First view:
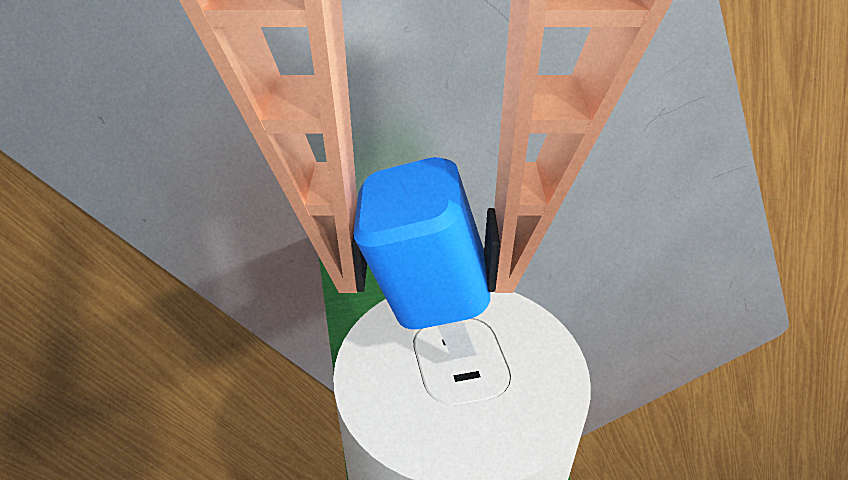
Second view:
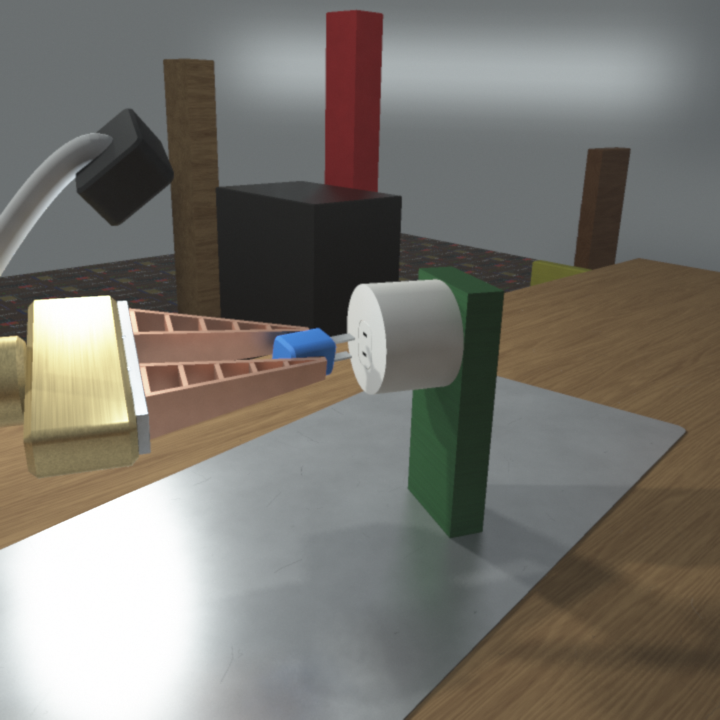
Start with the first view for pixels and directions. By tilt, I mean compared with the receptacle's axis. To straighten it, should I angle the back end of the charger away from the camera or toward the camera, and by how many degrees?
Away from the camera, 5 degrees
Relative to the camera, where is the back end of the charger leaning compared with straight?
Toward the camera
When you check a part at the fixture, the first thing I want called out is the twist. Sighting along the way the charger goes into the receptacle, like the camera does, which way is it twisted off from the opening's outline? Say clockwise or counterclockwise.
clockwise
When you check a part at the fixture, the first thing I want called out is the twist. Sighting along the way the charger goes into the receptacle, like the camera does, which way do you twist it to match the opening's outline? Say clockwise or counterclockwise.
counterclockwise
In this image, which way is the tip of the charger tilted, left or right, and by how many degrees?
Right, 16 degrees
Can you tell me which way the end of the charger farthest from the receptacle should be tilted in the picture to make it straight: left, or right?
Right
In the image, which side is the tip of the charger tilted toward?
Right
